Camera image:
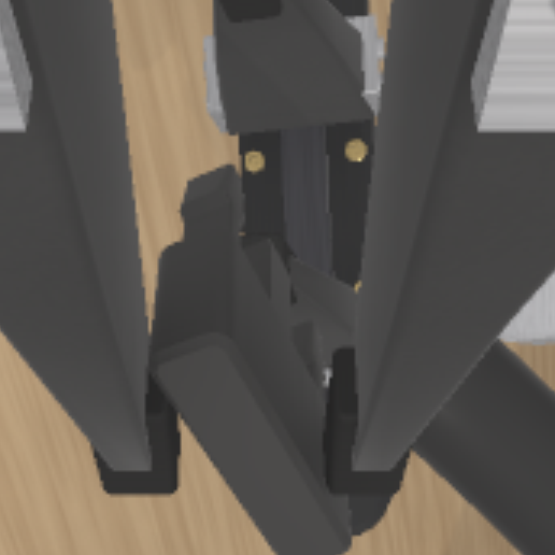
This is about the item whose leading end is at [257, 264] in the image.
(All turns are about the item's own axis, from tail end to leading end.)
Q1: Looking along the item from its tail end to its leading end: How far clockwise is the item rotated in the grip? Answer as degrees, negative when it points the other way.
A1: -24
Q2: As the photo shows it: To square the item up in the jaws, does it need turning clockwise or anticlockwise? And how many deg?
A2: 24° clockwise
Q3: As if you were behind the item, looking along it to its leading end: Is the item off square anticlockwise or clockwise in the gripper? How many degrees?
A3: 24° anticlockwise
